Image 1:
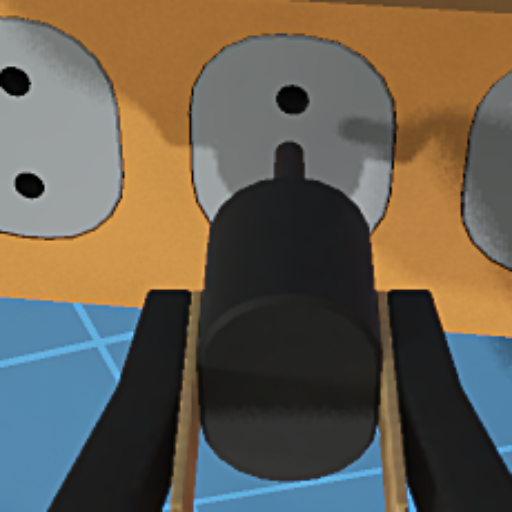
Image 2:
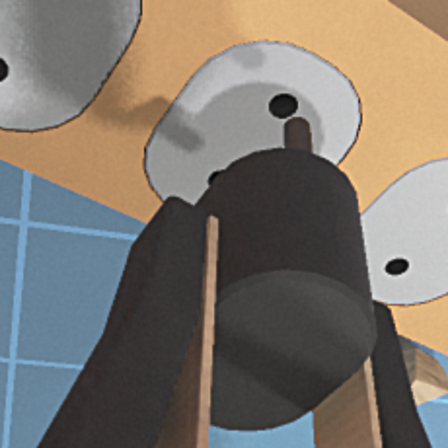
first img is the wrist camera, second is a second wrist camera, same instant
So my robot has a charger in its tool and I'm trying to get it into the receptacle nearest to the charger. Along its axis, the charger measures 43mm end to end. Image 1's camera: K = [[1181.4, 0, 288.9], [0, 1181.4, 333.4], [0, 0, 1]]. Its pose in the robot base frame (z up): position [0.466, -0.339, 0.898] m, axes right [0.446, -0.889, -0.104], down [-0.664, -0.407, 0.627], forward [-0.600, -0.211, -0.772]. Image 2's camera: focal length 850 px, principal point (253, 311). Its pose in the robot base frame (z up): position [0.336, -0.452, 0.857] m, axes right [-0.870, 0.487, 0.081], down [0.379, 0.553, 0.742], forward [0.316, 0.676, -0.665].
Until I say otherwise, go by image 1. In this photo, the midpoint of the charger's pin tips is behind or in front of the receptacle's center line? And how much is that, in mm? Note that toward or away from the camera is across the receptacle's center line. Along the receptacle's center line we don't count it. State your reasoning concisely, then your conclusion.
Image 1: tip at (289, 206), receptacle at (291, 154)
Image 2: tip at (263, 168), receptacle at (251, 144)
Let g be the gap along the axis, d the offset away from image 1's camera, and s the offset to the right in image 1
s ≈ 1.3 mm
In image 1 it looks 7.8 mm out along the axis: 0.51 g + 0.86 d - 0.01 s = 7.8
In image 2 it looks 4.0 mm out along the axis: 0.61 g - 0.52 d - 0.61 s = 4.0
Solving: g = 10.4 mm, d = 2.9 mm
So: behind, 2.9 mm
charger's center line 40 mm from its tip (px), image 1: (289, 380)
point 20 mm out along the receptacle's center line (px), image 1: (277, 224)
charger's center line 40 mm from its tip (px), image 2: (265, 343)
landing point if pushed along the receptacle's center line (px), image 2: (257, 130)
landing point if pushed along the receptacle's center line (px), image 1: (296, 171)
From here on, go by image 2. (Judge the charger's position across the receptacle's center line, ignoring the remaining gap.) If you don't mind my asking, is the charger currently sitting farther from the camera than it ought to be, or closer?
closer
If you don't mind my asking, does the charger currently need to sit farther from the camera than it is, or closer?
farther
